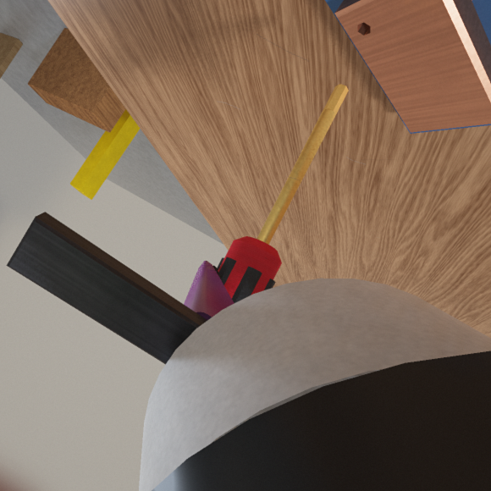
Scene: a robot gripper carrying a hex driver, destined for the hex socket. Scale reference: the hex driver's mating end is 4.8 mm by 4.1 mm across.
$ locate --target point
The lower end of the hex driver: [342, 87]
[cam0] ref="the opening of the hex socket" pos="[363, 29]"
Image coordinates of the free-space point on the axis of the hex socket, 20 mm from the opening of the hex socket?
[331, 76]
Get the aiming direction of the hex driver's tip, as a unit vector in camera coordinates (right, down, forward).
[0.45, -0.89, -0.03]
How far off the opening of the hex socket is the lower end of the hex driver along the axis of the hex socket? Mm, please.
22.0 mm
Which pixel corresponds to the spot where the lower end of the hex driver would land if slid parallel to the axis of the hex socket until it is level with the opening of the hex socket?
[377, 35]
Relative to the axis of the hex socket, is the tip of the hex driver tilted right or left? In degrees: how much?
left, 7.2°
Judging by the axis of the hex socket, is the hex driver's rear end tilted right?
yes
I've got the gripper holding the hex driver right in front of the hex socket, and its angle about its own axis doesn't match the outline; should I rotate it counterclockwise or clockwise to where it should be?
Rotate it 15.8° clockwise.
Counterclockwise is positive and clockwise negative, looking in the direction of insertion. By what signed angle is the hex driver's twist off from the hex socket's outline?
+15.8°
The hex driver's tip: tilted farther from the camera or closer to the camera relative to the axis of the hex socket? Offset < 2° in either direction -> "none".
none
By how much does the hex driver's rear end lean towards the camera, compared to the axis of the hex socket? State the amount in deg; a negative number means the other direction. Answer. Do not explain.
-1.2
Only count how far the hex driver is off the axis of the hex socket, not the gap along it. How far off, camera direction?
0.7 mm too close to the camera.
